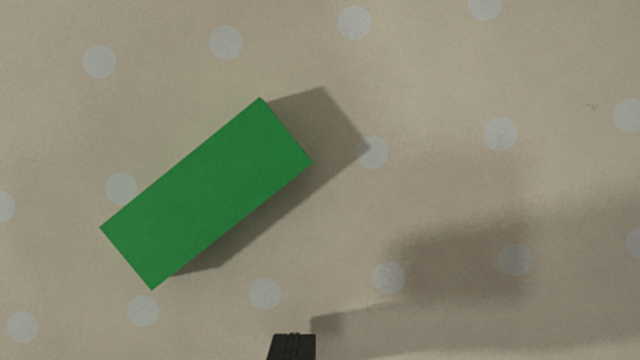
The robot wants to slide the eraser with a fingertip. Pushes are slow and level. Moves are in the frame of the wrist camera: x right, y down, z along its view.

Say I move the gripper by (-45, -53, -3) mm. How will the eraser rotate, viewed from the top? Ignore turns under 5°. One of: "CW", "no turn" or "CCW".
CW

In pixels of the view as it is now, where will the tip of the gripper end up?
(144, 183)
